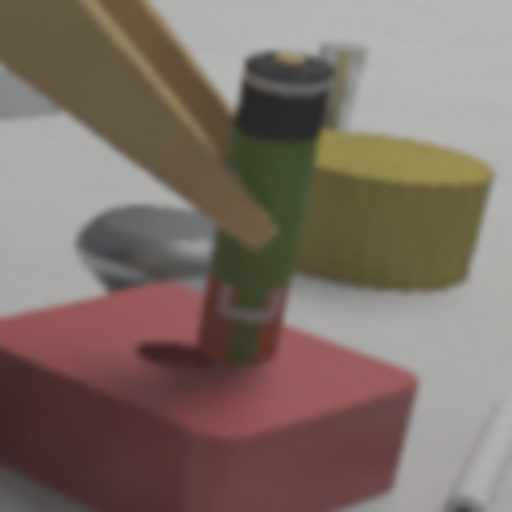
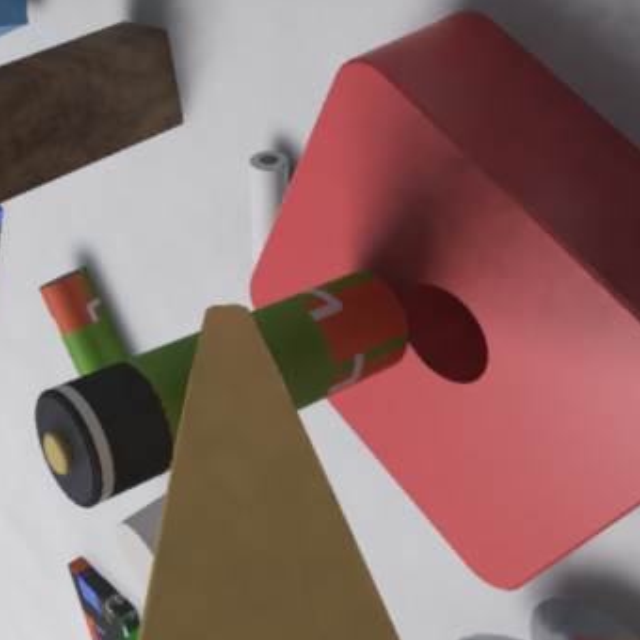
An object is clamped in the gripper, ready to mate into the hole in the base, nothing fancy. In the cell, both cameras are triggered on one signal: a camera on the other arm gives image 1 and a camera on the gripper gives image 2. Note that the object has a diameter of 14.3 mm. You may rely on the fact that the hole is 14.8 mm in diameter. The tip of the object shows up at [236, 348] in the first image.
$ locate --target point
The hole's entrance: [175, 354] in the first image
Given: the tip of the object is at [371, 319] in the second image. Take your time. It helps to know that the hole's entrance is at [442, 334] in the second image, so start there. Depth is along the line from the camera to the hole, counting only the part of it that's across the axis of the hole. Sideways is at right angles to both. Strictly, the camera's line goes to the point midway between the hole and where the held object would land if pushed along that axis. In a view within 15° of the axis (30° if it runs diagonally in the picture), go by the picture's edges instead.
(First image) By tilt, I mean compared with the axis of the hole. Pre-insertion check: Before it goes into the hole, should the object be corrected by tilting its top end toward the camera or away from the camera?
Its top end should be tilted 8.9° away from the camera.

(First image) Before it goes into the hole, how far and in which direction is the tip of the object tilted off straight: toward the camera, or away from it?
8.9° away from the camera

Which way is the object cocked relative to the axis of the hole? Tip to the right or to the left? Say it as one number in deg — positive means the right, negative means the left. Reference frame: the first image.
+0.6

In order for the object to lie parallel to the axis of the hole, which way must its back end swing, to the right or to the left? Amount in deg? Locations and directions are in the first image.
right, 0.6°
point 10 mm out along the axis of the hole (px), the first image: [185, 299]
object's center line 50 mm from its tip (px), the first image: [289, 63]
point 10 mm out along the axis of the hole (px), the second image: [391, 368]
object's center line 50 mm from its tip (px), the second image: [63, 450]
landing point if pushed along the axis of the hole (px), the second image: [385, 311]
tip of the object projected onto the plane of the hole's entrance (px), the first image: [233, 363]
